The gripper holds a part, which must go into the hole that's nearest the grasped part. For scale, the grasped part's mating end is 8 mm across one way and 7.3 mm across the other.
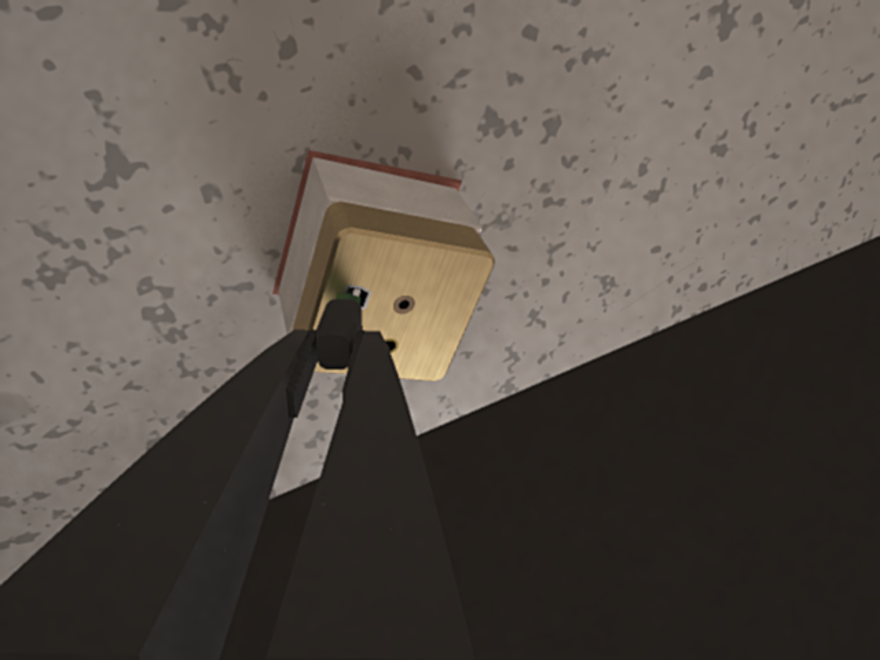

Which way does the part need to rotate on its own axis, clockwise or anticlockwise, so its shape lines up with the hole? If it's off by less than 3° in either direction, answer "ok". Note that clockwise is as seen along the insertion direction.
Clockwise

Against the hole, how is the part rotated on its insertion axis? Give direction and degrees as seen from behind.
Anticlockwise 18°

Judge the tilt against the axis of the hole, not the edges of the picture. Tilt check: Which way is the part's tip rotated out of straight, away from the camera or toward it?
The tip is rotated 16° away from the camera.
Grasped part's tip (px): (348, 303)
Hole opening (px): (355, 298)
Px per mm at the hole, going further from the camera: 2.4
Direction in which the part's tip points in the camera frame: [0.00, -0.43, 0.90]
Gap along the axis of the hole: 2 mm
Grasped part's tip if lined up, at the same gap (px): (356, 301)
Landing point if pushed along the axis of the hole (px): (347, 300)
